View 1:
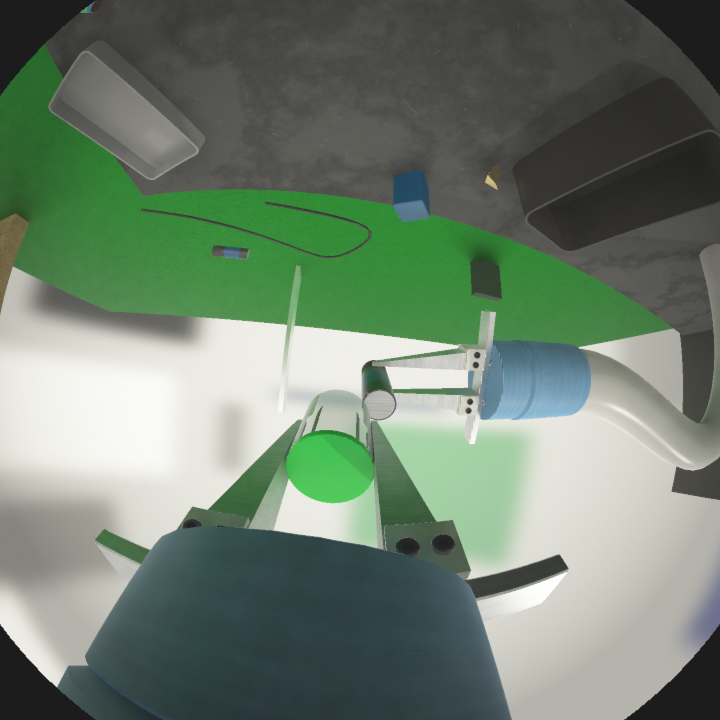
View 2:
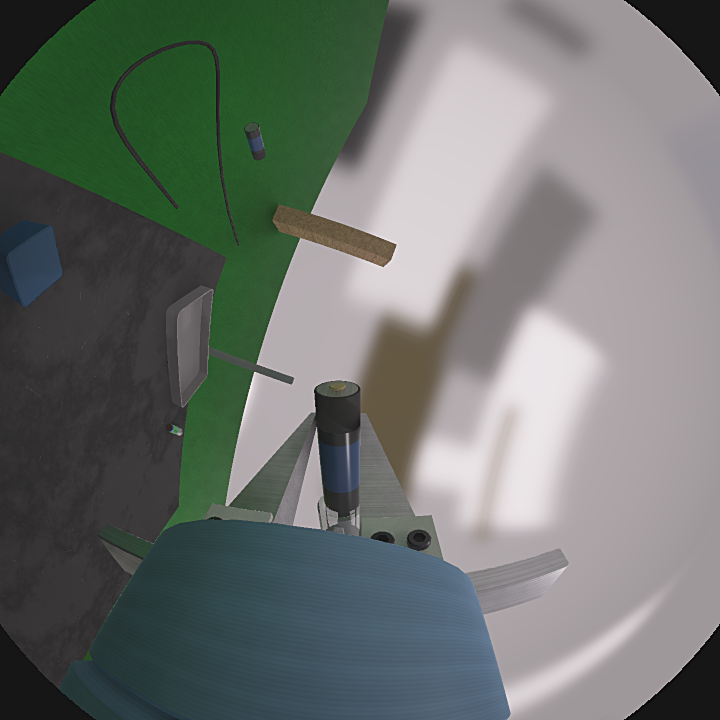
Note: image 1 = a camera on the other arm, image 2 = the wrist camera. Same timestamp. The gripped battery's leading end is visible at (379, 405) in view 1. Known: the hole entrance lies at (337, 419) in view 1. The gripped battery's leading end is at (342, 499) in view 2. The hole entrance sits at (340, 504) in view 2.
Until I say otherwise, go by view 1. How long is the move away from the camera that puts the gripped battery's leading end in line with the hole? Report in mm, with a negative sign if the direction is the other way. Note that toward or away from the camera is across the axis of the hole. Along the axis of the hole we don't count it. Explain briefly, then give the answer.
View 1: leading end at (379, 405), hole at (337, 419)
View 2: leading end at (342, 499), hole at (340, 504)
Let g be the gap along the axis, d the offset away from view 1's camera, and s the offset to the right in view 1
s ≈ 22.6 mm
In view 1 it looks 12.4 mm out along the axis: 0.45 g - 0.88 d + 0.16 s = 12.4
In view 2 it looks 2.7 mm out along the axis: 0.69 g - 0.1 d - 0.72 s = 2.7
Solving: g = 28.1 mm, d = 4.4 mm
Final answer: -4.4
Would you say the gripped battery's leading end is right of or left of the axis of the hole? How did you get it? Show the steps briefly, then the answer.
Leading end at (379, 405), hole at (337, 419)
Gap along the axis ≈ 28.2 mm
Pushed straight in, it lands at (382, 427)
Its miss has a component of 45.0 px right
Scale that way ≈ 1.99 px/mm
Offset = 45.0 / 1.99 = 22.6 mm
Final answer: Right
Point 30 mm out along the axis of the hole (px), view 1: (341, 397)
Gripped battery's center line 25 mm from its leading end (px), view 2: (340, 467)
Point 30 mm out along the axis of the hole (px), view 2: (338, 472)
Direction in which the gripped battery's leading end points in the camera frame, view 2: [0.00, 0.96, 0.29]
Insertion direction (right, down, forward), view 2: [0.00, 0.96, 0.29]
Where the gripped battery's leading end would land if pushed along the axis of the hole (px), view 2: (344, 529)
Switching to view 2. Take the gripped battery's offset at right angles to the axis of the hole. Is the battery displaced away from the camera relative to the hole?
No
